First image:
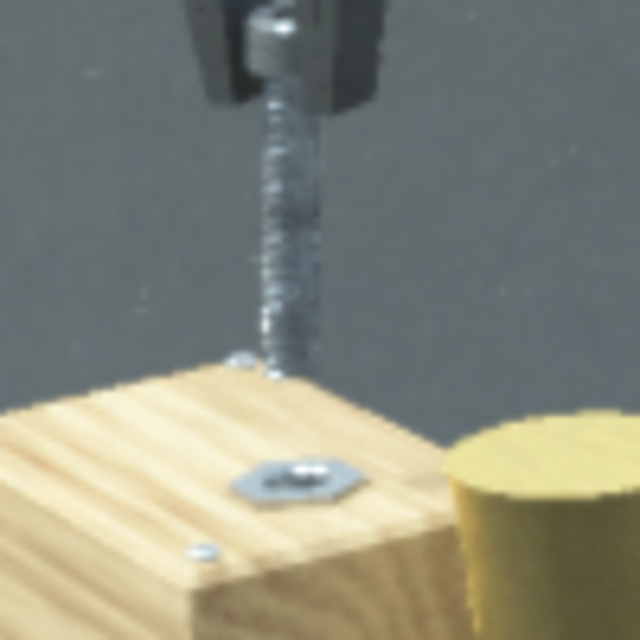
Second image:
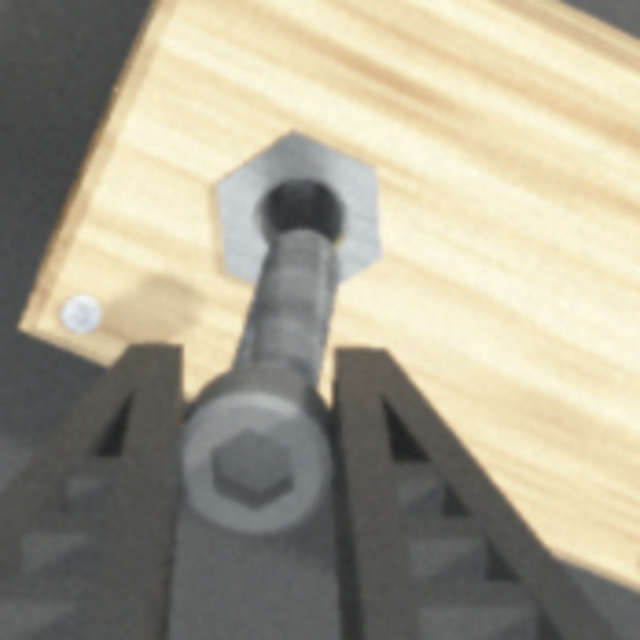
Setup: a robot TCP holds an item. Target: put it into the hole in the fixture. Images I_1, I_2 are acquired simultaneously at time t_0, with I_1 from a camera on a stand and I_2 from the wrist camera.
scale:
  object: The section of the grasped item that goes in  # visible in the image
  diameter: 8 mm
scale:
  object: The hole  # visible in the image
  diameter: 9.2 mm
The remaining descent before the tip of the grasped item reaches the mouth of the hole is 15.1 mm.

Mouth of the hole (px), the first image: (297, 478)
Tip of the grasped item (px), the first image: (290, 373)
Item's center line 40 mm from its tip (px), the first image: (293, 86)
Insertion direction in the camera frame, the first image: [0.11, 0.90, 0.42]
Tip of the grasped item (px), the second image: (302, 266)
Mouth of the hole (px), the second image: (300, 221)
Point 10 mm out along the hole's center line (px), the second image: (302, 249)
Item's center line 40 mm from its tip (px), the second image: (264, 420)
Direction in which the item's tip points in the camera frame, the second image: [0.08, -0.44, 0.89]
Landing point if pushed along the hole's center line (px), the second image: (300, 222)
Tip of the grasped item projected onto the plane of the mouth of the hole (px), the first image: (298, 478)

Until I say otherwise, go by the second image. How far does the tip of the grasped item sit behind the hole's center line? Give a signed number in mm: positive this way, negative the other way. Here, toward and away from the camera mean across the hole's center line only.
0.1
